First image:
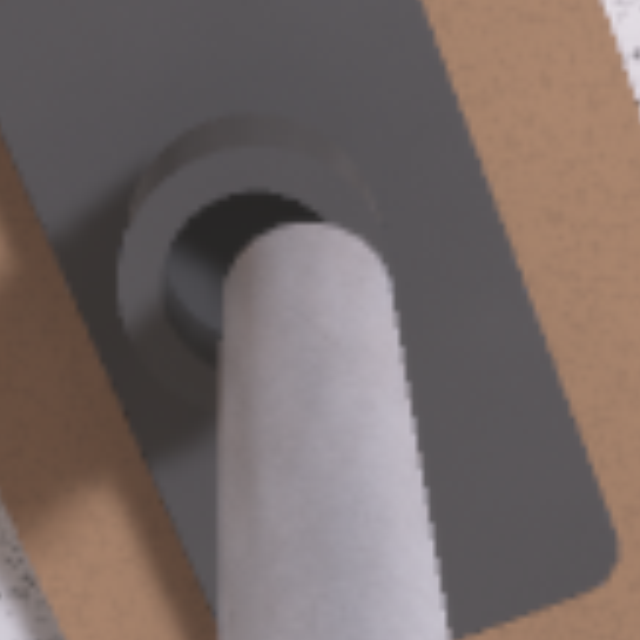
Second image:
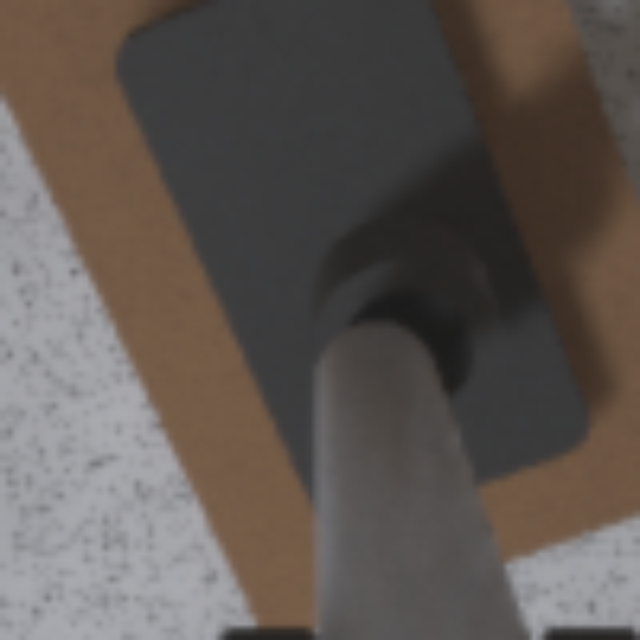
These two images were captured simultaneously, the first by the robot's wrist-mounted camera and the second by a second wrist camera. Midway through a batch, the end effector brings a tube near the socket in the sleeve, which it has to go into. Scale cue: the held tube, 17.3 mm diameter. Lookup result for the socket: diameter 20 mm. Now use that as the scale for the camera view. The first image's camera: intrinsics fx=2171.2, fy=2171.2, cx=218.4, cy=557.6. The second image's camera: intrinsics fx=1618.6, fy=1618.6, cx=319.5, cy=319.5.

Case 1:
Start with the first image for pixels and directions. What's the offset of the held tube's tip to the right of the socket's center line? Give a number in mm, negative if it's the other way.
5.1
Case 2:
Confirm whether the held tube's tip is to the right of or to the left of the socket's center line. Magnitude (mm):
right, 5.1 mm
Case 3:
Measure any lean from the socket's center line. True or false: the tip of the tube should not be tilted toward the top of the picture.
True
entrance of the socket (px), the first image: x=255, y=285
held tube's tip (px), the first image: x=306, y=303
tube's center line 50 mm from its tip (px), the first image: x=326, y=546
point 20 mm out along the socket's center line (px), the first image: x=258, y=332
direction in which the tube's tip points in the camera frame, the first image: [0.00, -0.50, 0.87]
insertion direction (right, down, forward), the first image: [0.00, -0.34, 0.94]
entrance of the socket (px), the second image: x=407, y=352
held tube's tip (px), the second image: x=376, y=380
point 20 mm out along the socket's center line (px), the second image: x=415, y=405
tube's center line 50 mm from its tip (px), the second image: x=392, y=476
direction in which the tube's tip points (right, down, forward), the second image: [0.00, -0.18, 0.98]
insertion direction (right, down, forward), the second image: [0.00, -0.34, 0.94]
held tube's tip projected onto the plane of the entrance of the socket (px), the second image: x=374, y=355
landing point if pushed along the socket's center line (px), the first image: x=303, y=281
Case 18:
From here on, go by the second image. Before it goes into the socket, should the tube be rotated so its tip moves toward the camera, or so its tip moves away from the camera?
It should be rotated so its tip moves toward the camera.
